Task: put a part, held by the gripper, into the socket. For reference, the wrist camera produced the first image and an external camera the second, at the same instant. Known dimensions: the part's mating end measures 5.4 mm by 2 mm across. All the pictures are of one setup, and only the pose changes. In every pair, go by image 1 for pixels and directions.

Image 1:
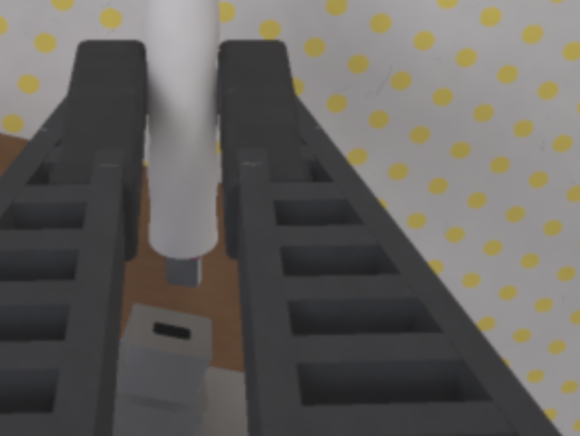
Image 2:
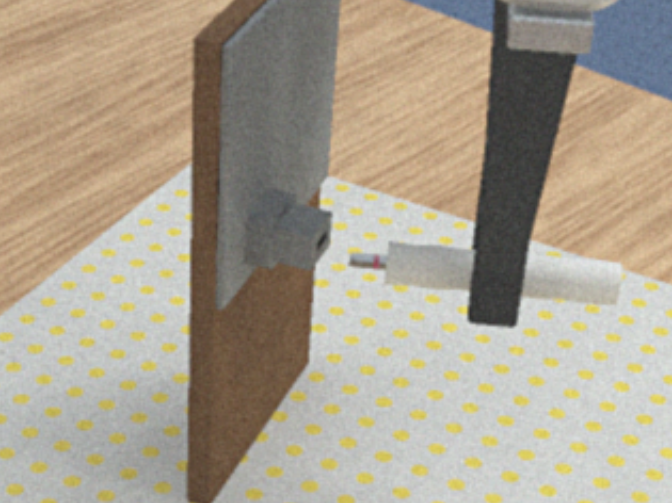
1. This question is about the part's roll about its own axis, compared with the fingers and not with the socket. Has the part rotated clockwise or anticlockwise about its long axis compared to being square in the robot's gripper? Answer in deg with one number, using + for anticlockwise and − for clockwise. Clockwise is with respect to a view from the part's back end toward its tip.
-13

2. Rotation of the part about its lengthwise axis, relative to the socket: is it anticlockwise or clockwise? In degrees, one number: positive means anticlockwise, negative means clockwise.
-13
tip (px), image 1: [183, 282]
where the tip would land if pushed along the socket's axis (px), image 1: [171, 317]
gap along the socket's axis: 7.3 mm

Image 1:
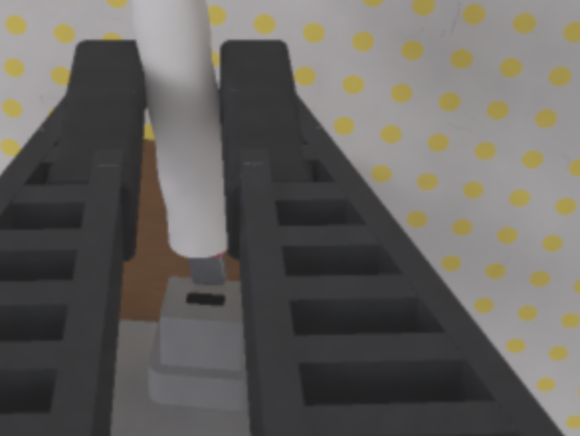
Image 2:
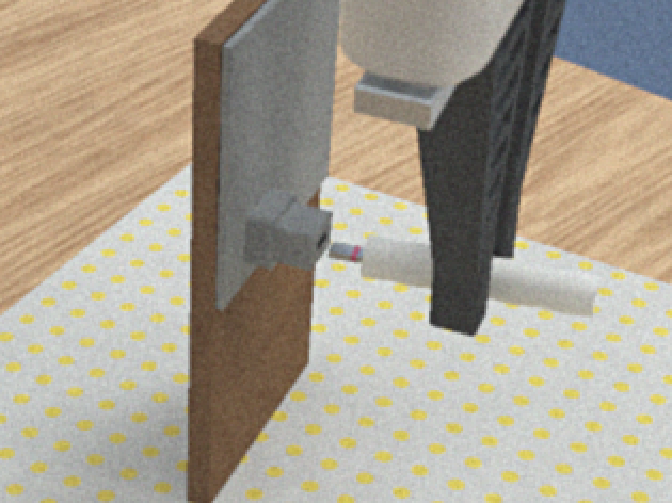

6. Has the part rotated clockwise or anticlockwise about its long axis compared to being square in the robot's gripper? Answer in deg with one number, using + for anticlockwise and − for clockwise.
-14

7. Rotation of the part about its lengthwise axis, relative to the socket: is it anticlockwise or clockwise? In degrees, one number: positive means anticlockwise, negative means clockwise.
-6
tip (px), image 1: [210, 281]
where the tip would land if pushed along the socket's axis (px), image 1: [210, 294]
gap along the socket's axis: 2.5 mm

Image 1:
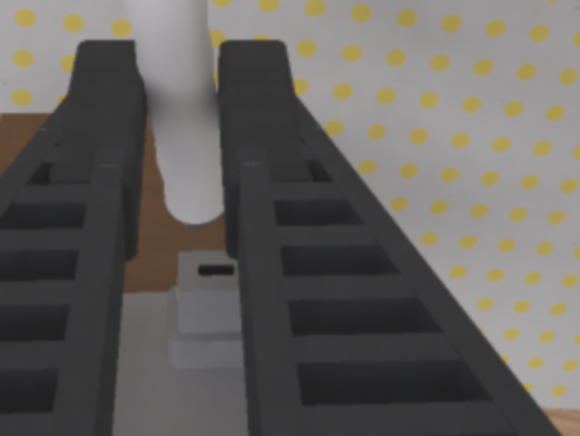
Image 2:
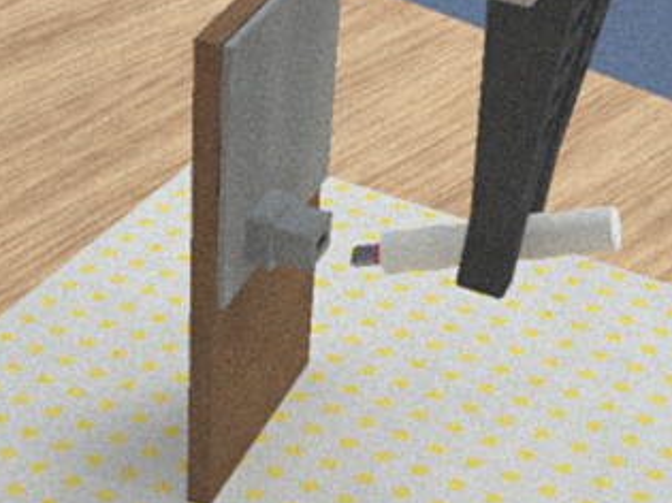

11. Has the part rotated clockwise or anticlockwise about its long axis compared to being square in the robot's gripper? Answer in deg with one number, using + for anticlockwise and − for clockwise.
21

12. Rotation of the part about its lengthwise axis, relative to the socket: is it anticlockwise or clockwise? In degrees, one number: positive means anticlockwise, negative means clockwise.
20
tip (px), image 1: [201, 222]
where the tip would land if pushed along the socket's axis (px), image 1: [201, 255]
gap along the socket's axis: 7.2 mm

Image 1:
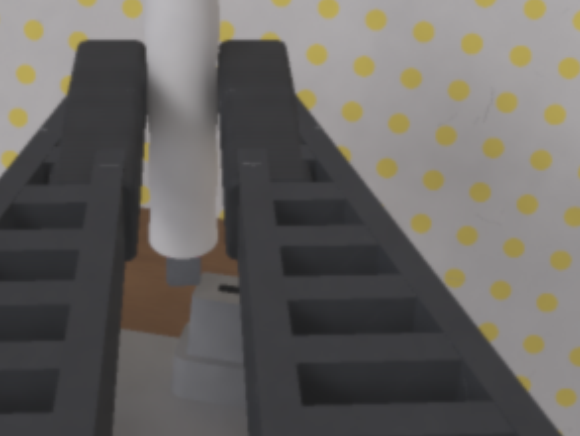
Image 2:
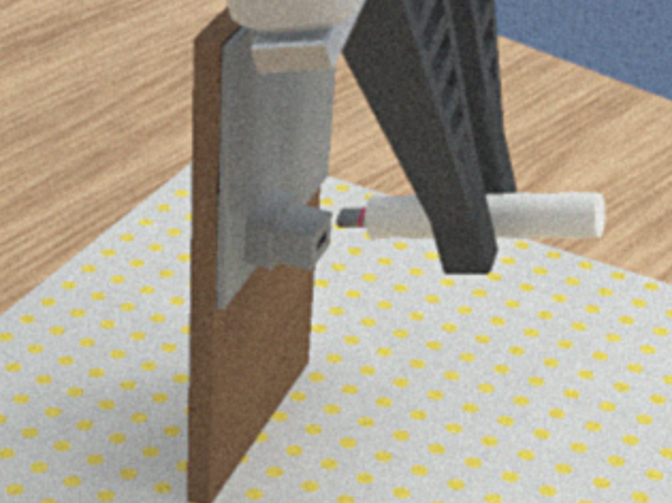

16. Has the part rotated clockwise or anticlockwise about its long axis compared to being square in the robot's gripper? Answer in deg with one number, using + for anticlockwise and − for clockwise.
0

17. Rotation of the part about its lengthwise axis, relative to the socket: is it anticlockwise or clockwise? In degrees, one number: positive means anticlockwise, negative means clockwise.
12
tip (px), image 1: [183, 282]
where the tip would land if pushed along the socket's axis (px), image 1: [183, 288]
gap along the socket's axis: 1.0 mm

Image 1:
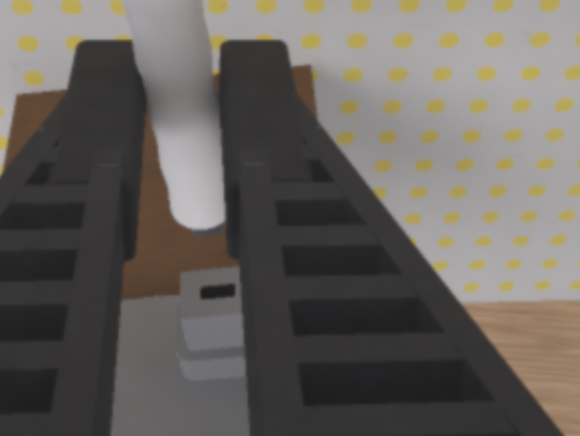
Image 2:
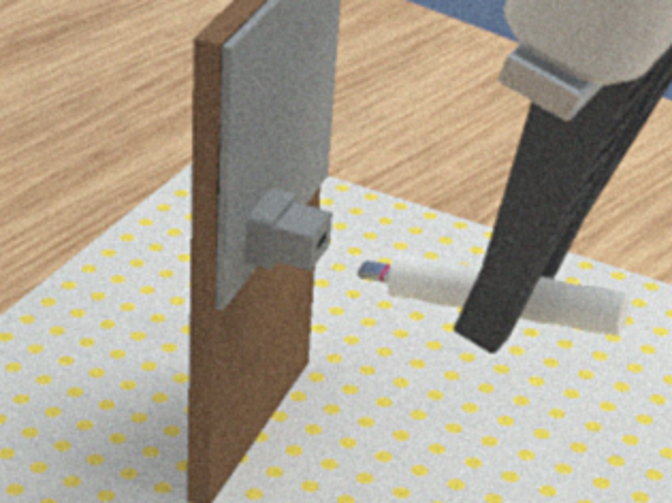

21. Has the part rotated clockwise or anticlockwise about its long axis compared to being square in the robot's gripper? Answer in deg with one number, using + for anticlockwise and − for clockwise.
3

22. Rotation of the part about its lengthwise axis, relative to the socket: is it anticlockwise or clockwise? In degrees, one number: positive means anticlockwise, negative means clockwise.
3
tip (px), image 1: [208, 231]
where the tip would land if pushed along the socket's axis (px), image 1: [216, 267]
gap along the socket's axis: 10.2 mm
